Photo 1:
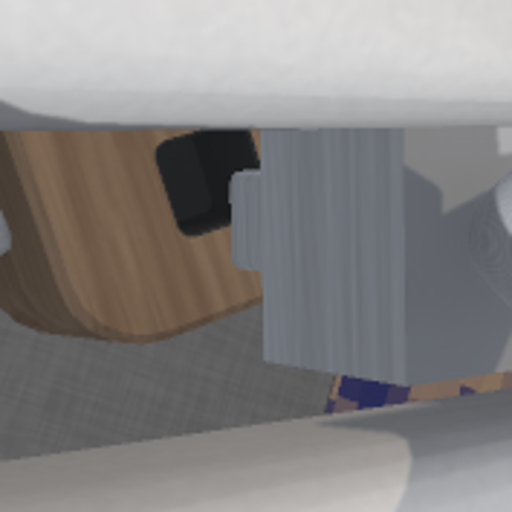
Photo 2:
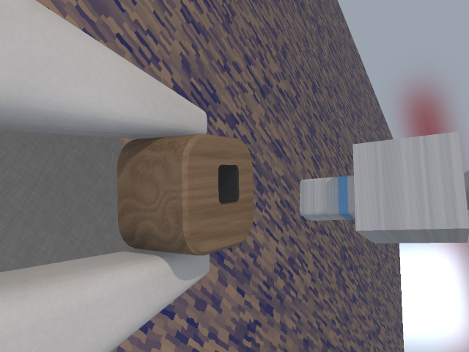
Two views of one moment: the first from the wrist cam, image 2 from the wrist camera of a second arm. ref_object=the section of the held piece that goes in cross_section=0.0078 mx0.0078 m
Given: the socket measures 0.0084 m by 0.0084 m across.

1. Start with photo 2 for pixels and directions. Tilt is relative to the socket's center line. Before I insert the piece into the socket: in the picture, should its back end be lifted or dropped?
Dropped

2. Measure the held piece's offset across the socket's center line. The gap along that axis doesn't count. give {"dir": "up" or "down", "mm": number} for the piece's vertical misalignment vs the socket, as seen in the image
{"dir": "down", "mm": 3.6}

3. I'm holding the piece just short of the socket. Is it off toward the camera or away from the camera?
It's off away from the camera.

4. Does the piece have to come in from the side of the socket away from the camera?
Yes

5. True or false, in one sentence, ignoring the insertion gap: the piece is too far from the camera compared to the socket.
True, it is too far from the camera.

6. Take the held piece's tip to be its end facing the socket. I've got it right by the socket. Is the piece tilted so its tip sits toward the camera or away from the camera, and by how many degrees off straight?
Tip toward the camera, 4°
